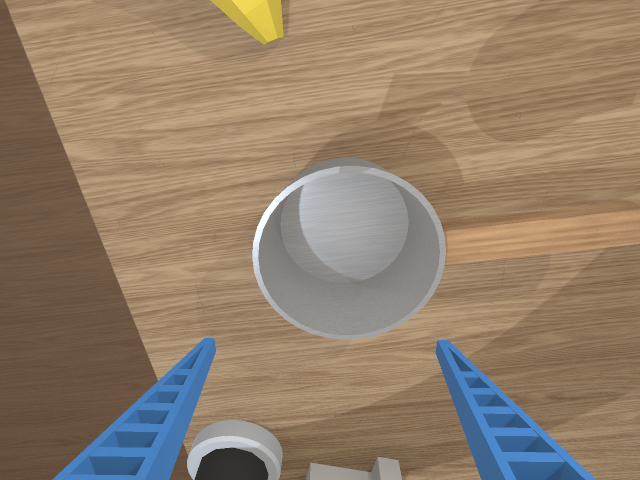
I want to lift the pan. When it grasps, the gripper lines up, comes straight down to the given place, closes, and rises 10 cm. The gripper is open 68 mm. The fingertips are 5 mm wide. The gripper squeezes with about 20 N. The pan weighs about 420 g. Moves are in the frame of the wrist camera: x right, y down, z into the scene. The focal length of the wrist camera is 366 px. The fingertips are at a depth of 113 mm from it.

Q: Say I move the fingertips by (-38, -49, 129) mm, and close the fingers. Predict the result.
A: It swings in the fingers, since they grip too far from its center of mass.
